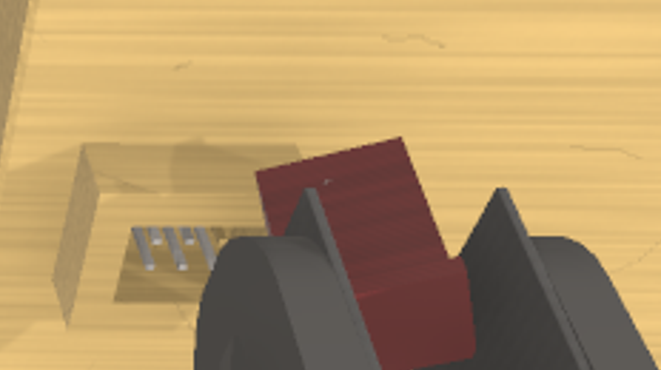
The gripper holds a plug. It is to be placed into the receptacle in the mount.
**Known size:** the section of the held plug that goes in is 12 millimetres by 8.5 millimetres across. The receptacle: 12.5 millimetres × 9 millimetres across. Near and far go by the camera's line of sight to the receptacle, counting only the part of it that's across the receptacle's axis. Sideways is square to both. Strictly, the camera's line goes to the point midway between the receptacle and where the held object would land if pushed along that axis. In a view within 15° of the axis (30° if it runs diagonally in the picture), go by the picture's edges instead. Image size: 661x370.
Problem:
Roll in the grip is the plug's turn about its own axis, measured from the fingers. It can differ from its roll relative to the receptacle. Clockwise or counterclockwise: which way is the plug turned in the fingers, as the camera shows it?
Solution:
counterclockwise

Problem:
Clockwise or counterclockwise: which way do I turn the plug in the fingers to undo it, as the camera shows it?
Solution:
clockwise

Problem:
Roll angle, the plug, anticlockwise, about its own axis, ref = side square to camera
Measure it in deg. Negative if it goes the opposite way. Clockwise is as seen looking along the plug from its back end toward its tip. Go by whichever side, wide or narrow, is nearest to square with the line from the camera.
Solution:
-6

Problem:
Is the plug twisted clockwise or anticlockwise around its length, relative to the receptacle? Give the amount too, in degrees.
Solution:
anticlockwise, 22°

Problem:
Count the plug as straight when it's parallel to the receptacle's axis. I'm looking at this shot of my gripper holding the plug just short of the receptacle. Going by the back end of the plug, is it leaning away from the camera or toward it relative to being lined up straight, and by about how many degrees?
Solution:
Toward the camera, 4°

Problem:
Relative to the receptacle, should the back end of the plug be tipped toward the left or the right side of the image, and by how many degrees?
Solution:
Toward the right side, 5 degrees

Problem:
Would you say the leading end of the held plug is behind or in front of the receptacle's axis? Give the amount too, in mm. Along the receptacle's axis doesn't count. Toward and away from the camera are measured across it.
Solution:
in front, 2.8 mm
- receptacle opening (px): [190, 265]
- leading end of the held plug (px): [333, 190]
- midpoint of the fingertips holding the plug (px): [361, 272]
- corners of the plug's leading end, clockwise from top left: [253, 169], [400, 134], [411, 211], [269, 243]
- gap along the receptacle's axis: 1.2 mm
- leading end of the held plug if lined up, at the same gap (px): [193, 273]
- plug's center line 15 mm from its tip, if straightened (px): [389, 299]
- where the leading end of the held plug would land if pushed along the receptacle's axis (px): [328, 182]
